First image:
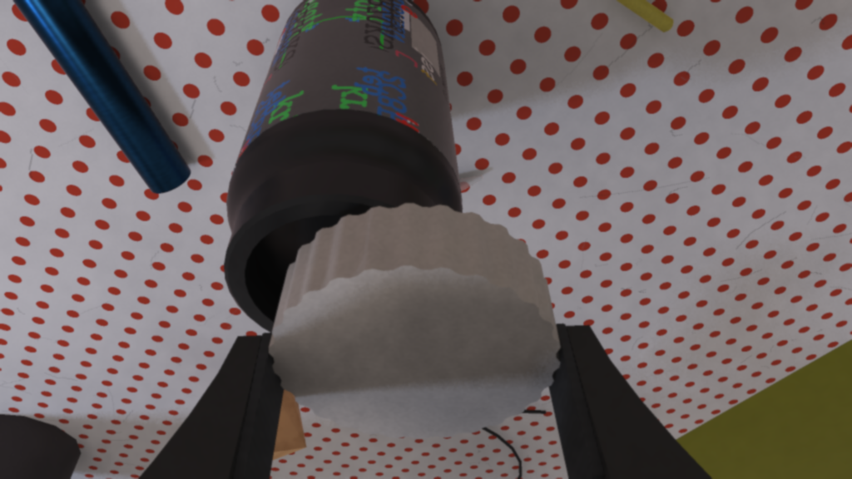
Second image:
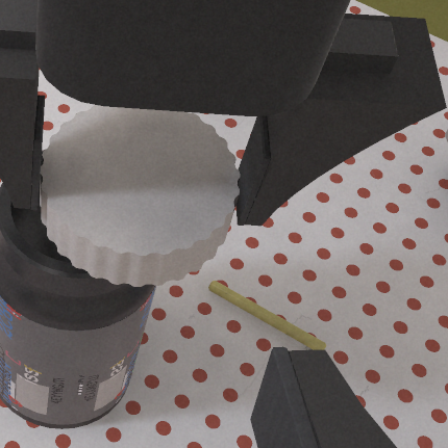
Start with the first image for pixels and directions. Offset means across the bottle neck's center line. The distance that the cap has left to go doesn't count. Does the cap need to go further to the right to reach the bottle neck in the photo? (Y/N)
N
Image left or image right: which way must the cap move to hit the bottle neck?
Image left
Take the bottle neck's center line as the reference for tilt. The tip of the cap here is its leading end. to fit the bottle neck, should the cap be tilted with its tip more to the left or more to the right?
left
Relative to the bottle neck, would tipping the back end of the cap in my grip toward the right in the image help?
Yes
